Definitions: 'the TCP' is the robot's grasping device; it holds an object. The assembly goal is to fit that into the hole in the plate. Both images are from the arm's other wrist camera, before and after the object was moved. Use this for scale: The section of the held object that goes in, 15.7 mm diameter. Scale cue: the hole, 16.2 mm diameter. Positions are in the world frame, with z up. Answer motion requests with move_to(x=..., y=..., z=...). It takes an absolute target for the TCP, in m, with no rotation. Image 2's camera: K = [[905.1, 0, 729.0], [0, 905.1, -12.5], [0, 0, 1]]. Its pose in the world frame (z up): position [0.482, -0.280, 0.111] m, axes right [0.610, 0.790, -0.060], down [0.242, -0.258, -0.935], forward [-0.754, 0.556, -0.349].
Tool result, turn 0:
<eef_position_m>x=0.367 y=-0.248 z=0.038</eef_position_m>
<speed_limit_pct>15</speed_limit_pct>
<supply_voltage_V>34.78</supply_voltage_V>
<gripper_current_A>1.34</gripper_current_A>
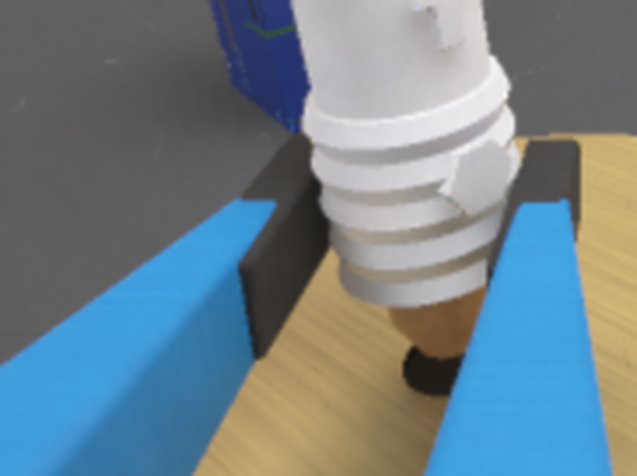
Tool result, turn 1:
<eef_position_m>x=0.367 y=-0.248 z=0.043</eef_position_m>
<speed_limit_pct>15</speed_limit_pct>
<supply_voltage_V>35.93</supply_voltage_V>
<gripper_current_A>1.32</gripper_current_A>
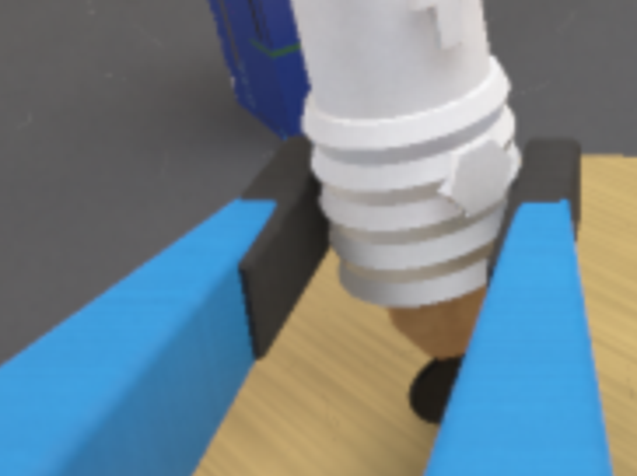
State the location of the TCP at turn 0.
x=0.367 y=-0.248 z=0.038
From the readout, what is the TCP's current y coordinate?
-0.248
